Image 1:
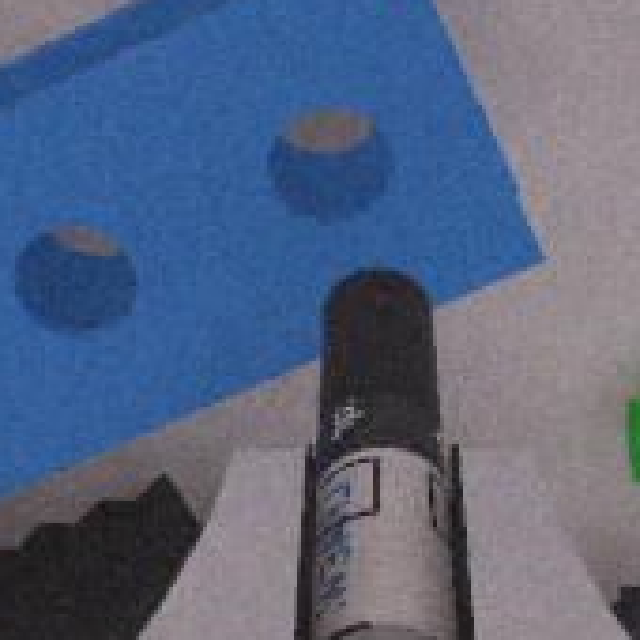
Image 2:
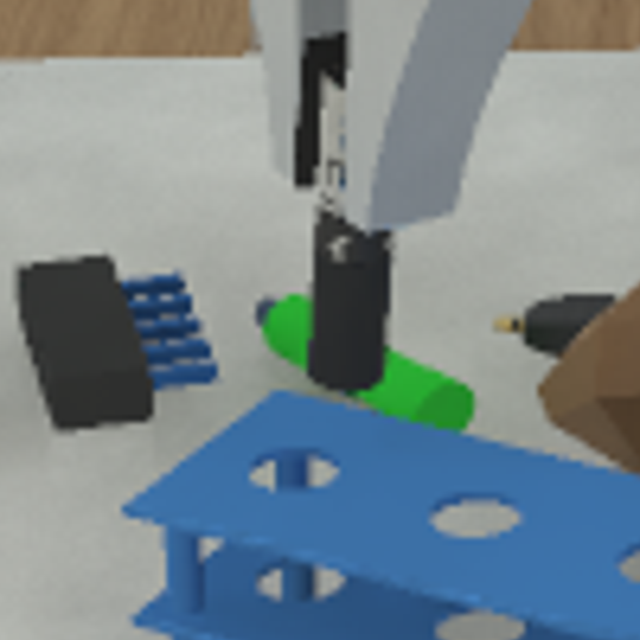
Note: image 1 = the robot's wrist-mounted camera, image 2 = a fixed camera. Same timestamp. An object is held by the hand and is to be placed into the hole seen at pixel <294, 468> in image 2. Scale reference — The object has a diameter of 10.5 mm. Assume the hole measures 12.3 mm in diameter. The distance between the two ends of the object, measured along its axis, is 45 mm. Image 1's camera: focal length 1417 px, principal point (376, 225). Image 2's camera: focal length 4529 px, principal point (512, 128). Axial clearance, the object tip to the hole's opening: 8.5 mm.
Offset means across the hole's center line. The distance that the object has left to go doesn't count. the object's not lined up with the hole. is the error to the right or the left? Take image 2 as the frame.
to the right

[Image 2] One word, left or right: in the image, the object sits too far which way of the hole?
right

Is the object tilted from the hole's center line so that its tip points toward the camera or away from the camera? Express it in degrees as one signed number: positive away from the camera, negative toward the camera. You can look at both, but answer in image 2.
0.0

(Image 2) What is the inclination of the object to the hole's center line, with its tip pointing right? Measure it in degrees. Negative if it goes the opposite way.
-5.8

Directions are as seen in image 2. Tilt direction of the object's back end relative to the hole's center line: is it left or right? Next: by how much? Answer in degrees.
right, 5.8°

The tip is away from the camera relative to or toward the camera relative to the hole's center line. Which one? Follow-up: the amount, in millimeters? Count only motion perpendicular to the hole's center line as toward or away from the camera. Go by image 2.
away, 9.3 mm

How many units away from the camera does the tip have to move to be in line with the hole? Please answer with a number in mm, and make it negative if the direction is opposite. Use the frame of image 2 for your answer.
-9.3
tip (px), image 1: (377, 312)
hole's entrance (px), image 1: (330, 168)
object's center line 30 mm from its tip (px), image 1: (382, 534)
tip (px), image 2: (345, 376)
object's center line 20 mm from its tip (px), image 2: (353, 241)
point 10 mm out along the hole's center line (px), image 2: (290, 401)
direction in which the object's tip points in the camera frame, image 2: [-0.07, 0.92, 0.40]
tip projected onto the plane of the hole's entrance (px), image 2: (348, 432)
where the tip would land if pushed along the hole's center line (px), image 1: (371, 270)

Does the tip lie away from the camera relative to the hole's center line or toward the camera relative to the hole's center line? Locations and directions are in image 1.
away

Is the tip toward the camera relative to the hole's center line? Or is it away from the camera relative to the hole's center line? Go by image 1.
away

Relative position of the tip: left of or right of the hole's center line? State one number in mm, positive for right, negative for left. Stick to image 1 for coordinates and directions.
2.9

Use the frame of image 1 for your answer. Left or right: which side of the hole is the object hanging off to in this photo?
right
